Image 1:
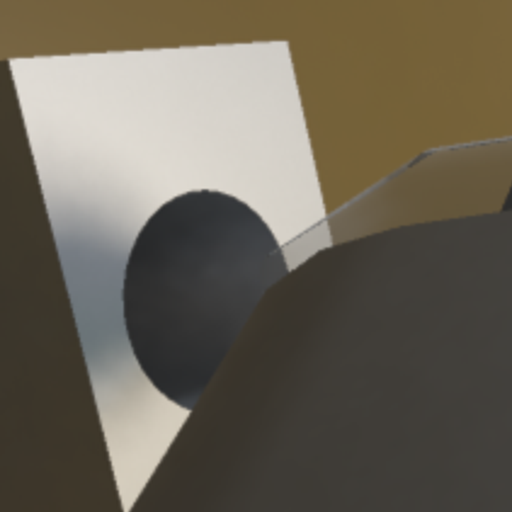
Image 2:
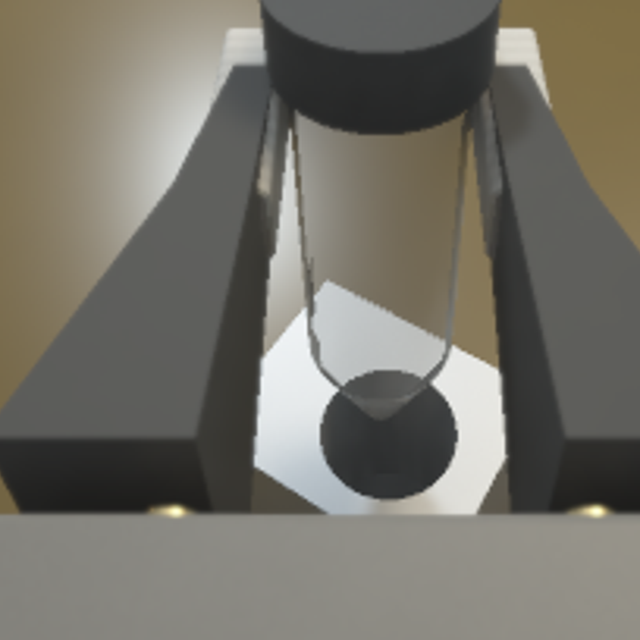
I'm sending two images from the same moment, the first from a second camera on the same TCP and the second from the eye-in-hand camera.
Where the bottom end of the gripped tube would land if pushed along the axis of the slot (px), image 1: (210, 287)
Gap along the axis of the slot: 9.8 mm
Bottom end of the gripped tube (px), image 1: (277, 278)
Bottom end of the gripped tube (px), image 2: (380, 404)

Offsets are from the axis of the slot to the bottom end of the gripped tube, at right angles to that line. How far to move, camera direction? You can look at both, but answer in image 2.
0.6 mm toward the camera.

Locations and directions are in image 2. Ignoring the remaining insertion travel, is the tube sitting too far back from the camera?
Yes.

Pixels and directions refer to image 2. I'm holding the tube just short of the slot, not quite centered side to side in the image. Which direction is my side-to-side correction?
Rightward.

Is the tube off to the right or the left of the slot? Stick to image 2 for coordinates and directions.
It's off to the left.
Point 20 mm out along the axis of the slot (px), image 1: (353, 280)
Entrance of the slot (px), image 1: (215, 300)

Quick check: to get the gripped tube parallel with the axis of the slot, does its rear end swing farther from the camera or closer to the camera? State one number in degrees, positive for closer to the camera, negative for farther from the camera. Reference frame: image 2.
0
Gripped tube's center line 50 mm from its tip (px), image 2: (380, 252)
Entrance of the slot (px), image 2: (388, 431)
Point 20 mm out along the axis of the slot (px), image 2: (389, 380)
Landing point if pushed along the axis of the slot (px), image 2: (380, 428)

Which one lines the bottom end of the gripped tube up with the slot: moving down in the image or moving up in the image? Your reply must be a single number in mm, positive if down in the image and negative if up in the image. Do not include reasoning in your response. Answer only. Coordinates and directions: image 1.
1.8

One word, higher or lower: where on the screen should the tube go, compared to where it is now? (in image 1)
lower
